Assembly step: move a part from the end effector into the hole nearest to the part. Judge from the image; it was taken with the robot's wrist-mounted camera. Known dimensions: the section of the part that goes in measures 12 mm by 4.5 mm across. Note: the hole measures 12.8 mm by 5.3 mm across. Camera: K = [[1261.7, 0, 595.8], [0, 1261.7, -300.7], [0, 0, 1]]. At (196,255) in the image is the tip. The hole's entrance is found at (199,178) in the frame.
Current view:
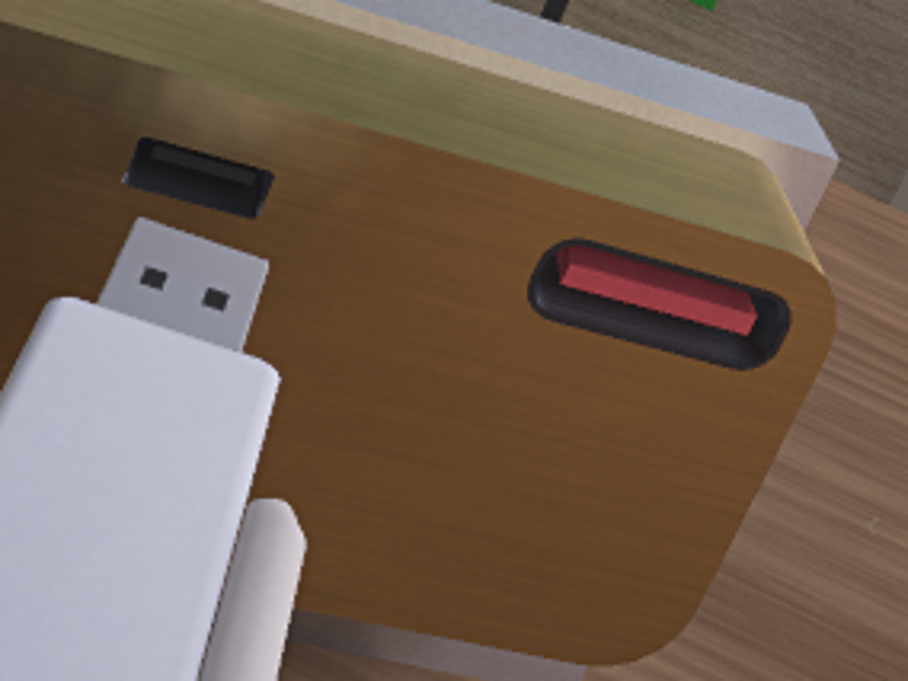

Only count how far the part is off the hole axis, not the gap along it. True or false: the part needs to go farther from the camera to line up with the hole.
False

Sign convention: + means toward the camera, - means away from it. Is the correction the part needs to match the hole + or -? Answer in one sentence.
The correction is +.

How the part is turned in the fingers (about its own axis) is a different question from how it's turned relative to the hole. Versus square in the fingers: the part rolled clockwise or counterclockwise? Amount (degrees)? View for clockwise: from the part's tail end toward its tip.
clockwise, 25°

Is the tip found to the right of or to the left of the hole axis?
right

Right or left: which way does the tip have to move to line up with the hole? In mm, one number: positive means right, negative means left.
-1.4

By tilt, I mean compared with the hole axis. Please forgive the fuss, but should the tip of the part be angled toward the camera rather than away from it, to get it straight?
No

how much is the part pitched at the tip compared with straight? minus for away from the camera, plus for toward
+9°

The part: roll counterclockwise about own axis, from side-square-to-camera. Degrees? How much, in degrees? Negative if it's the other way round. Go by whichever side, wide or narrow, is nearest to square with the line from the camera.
-2

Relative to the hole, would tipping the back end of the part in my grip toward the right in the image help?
Yes

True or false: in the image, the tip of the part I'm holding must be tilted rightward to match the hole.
False
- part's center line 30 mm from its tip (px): (57,610)
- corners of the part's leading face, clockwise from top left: (138,213), (271,259), (254,296), (122,251)
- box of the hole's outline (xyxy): [121, 135, 276, 220]
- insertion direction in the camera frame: [-0.15, -0.23, 0.96]
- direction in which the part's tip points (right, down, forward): [0.00, -0.34, 0.94]
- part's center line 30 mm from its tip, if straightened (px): (123,563)
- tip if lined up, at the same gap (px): (185,234)
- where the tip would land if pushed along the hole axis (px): (210,198)
